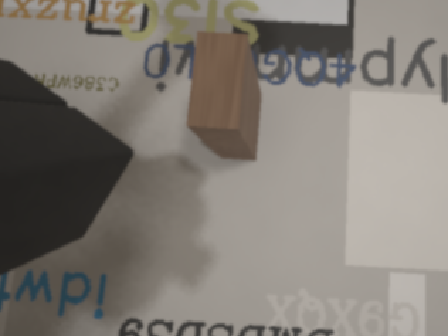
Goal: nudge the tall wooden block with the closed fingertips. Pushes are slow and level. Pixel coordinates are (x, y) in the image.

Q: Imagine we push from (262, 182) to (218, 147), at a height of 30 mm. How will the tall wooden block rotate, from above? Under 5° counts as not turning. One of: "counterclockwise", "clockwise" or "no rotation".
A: clockwise
